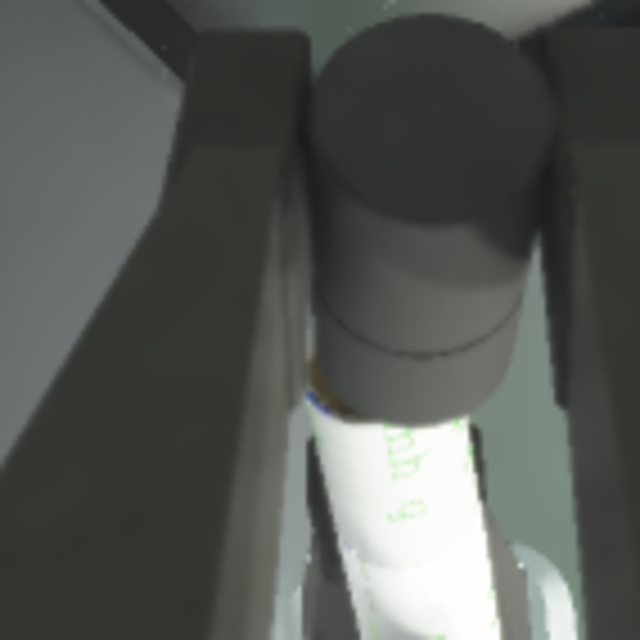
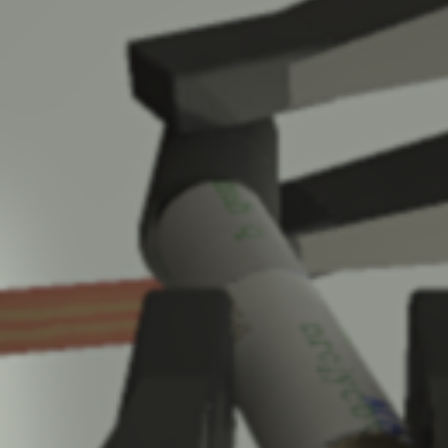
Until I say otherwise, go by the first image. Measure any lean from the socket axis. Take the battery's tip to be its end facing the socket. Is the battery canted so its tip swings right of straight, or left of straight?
Left
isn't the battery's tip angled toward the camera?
no
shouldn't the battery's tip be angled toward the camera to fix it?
yes
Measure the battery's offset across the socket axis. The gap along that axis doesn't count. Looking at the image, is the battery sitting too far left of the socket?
Yes
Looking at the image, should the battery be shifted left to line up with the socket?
No
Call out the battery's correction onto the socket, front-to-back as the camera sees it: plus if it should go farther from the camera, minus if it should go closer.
+1.1 mm
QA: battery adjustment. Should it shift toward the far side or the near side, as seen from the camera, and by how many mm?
Far side, 1.1 mm
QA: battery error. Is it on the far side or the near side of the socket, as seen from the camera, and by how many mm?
Near side, 1.1 mm
